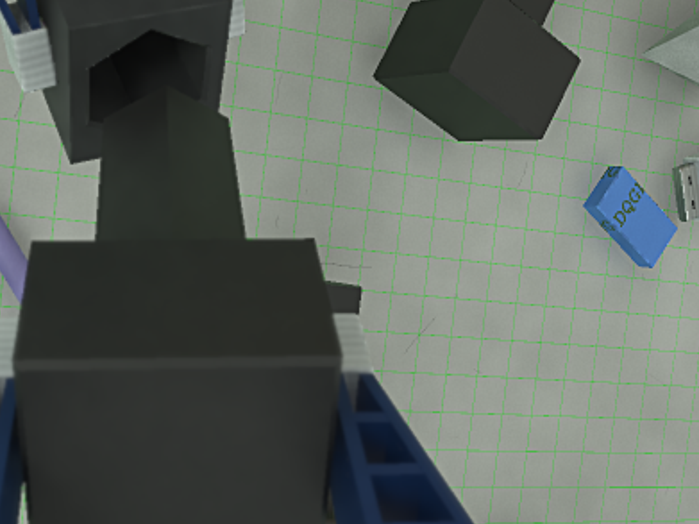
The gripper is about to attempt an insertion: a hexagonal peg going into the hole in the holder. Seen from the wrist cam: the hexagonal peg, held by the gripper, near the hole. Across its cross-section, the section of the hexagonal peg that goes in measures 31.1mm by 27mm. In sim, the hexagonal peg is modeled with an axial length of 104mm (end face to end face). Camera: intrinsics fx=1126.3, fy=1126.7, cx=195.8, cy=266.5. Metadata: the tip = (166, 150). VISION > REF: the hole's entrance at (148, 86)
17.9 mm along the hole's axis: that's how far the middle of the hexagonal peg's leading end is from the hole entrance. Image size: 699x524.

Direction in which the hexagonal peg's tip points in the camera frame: [-0.04, -0.54, 0.84]
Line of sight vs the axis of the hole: 46.6 deg
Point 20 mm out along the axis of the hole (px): (177, 148)
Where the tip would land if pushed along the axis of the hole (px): (141, 95)
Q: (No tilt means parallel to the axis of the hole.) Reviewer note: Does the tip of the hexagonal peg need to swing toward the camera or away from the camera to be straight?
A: The tip needs to swing 24.9° toward the camera.
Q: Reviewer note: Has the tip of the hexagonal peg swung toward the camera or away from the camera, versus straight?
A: The tip has swung 24.9° away from the camera.
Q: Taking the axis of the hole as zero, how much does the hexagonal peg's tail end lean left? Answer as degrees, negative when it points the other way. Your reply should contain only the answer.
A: 9.9
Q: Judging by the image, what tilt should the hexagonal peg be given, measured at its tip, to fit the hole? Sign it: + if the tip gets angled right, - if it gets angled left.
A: -9.9°
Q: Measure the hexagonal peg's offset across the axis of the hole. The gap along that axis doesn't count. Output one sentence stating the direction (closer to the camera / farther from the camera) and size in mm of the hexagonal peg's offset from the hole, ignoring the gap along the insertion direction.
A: The hexagonal peg is 1.6 mm farther from the camera.
